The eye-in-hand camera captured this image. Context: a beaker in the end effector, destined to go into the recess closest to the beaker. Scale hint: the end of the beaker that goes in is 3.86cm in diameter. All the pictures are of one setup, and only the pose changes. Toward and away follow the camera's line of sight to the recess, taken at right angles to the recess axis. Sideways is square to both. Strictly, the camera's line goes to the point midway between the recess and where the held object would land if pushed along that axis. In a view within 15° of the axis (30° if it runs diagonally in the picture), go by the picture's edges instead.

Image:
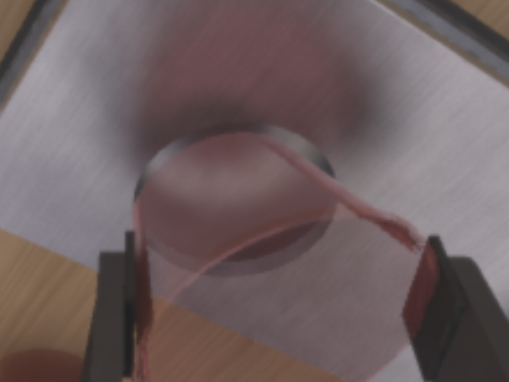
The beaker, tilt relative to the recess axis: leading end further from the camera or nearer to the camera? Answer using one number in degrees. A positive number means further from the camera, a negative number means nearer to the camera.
-3
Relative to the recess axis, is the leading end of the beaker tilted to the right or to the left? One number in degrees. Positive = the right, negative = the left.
-17
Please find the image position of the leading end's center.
(217, 207)
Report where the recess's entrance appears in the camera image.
(234, 206)

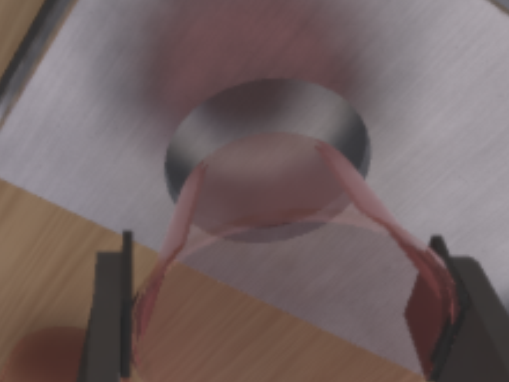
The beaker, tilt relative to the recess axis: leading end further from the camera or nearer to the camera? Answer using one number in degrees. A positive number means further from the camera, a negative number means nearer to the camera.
0
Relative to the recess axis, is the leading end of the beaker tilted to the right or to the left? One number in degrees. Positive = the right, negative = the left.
0
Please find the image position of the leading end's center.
(268, 207)
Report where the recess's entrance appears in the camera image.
(266, 167)

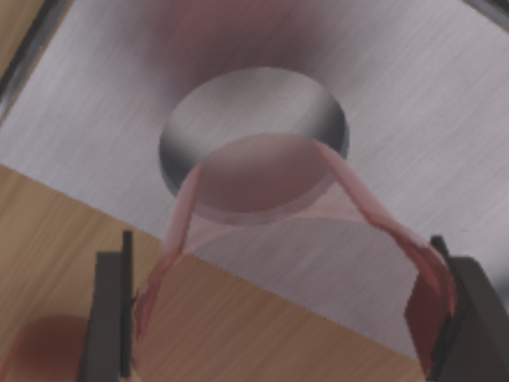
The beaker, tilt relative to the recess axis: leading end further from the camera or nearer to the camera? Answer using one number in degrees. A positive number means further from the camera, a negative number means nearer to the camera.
0
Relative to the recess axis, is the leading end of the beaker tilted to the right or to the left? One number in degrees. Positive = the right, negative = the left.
0
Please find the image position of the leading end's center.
(265, 208)
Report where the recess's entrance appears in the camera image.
(252, 152)

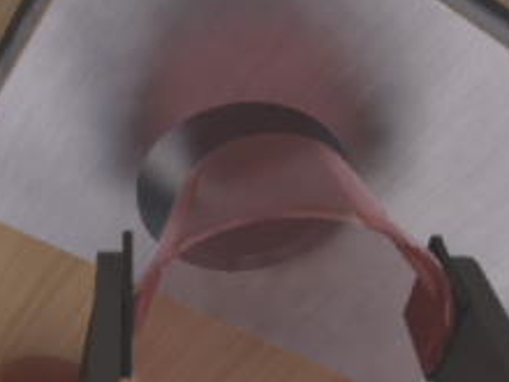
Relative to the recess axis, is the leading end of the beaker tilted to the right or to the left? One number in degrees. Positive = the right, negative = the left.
1
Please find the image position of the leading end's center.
(265, 208)
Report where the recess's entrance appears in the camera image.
(241, 194)

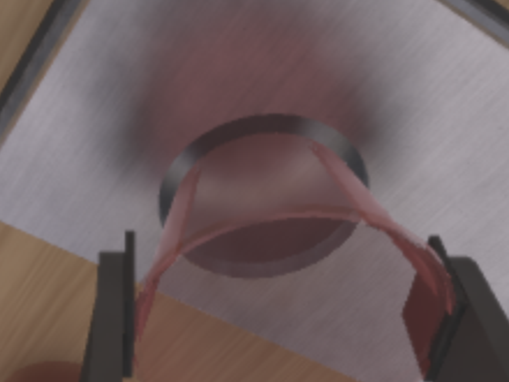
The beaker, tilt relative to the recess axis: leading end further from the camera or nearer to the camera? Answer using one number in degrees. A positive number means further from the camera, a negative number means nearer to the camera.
0
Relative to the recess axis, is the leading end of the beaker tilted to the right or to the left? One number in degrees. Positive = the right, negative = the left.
0
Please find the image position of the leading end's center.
(263, 208)
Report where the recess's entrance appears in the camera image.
(262, 203)

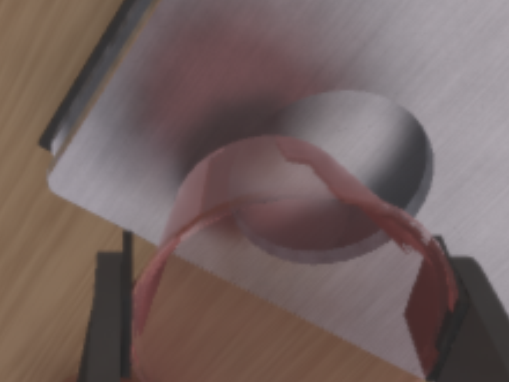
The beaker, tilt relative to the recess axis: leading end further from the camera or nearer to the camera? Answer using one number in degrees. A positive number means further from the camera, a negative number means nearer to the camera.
0
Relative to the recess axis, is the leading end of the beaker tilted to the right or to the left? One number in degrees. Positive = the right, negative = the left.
0
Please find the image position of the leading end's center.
(262, 215)
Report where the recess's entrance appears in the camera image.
(329, 184)
